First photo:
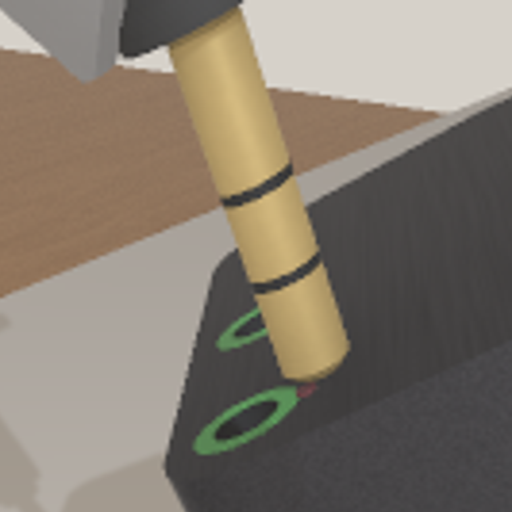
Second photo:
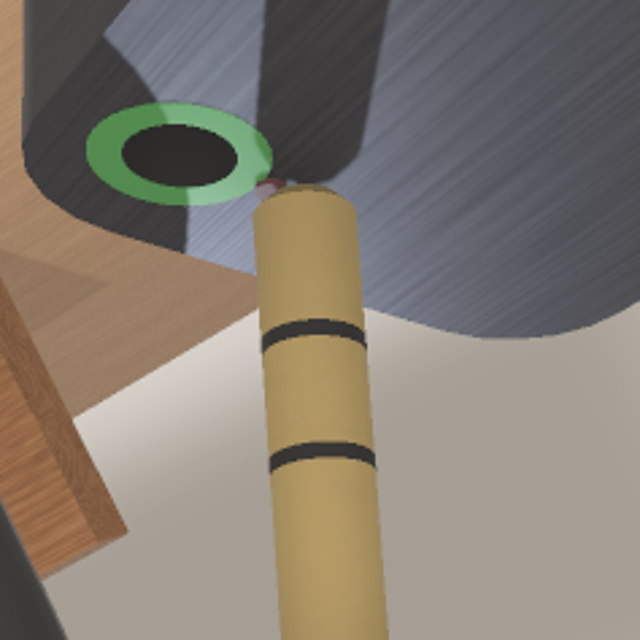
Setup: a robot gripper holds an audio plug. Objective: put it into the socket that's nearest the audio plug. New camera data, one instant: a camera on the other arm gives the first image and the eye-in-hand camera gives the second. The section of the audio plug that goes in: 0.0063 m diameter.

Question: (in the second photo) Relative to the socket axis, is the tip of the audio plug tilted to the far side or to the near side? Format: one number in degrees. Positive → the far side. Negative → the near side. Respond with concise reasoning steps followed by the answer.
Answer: If it were straight, the audio plug would be seen about 60° from end-on
It's seen about 63° from end-on
Its back end leans 63 - 60 = 3° to the far side, so its tip points to the near side
Answer: -3

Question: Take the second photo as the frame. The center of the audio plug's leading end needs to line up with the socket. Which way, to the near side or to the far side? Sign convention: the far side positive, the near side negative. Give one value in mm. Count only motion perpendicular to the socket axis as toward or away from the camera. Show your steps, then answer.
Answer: The second photo: tip at (303, 201), socket at (179, 156)
The first photo: tip at (319, 369), socket at (245, 420)
Let g be the gap along the axis, d the offset away from the second photo's camera, and s the offset to the right in the second photo
s ≈ 7.4 mm
In the second photo it looks 2.2 mm out along the axis: 0.85 g + 0.52 d - 0.02 s = 2.2
In the first photo it looks 0.8 mm out along the axis: 0.95 g - 0.3 d + 0.09 s = 0.8
Solving: g = 1.0 mm, d = 2.8 mm
Answer: -2.8

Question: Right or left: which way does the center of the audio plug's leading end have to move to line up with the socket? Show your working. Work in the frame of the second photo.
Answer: Tip at (303, 201), socket at (179, 156)
Gap along the axis ≈ 1.0 mm
Pushed straight in, it lands at (303, 186)
Its miss has a component of 122.9 px right
Scale that way ≈ 16.73 px/mm
Offset = 122.9 / 16.73 = 7.3 mm
Answer: Left
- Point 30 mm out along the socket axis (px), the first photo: (96, 96)
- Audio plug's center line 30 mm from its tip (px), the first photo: (199, 15)
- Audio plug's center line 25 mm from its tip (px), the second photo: (332, 597)
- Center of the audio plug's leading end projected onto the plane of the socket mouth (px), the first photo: (323, 379)

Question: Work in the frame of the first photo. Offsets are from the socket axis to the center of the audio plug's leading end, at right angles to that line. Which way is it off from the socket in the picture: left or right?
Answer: Right

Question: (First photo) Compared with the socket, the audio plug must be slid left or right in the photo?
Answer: Left
